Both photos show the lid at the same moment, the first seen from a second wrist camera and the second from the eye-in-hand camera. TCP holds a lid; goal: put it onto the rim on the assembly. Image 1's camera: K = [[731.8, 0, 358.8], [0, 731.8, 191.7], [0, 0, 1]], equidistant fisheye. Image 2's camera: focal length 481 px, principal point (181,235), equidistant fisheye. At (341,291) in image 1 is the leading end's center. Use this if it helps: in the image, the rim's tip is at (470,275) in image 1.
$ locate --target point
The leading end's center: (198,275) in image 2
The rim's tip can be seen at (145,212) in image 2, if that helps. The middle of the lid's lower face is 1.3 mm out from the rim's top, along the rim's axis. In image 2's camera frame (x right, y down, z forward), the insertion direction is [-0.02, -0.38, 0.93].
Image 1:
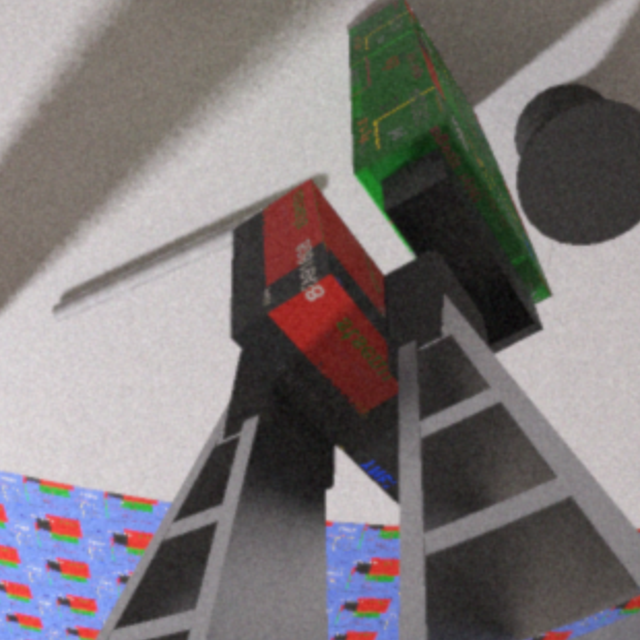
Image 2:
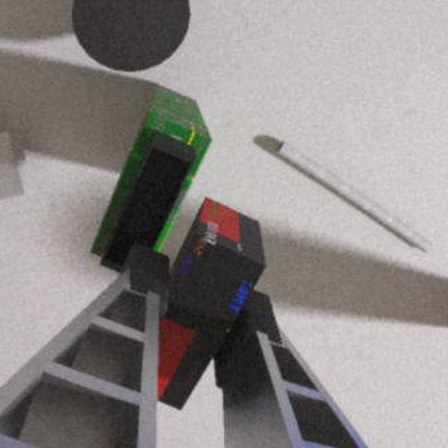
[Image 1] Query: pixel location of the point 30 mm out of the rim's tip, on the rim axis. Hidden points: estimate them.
(499,389)
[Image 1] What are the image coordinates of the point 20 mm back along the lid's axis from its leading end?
(357,358)
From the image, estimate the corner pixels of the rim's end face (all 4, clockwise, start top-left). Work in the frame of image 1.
(384,212), (446,176), (543,329), (488,357)
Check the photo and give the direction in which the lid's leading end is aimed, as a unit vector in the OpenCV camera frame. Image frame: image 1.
[-0.14, -0.40, 0.90]
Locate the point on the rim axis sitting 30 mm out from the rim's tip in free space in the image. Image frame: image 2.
(138,260)
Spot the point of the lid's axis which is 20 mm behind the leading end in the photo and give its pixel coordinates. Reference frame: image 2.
(192,307)
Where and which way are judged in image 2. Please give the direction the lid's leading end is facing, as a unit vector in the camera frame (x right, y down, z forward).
[0.11, -0.32, 0.94]
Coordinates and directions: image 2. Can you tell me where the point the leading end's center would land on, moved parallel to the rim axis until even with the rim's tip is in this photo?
(198,273)
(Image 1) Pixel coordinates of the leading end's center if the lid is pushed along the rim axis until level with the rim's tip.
(341,286)
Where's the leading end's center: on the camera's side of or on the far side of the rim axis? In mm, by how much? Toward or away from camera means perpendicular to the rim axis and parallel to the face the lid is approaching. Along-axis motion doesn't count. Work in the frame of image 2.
far side, 17.9 mm
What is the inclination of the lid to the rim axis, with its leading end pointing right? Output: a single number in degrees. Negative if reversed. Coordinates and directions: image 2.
7
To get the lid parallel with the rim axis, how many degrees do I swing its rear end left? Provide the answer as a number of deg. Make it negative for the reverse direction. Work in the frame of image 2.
-7
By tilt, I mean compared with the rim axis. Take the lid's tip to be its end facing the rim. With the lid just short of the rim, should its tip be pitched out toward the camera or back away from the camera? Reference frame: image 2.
Out toward the camera
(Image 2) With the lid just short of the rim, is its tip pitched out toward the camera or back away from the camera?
Back away from the camera
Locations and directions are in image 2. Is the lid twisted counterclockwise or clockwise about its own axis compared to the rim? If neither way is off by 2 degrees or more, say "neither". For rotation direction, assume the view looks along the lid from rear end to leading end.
neither
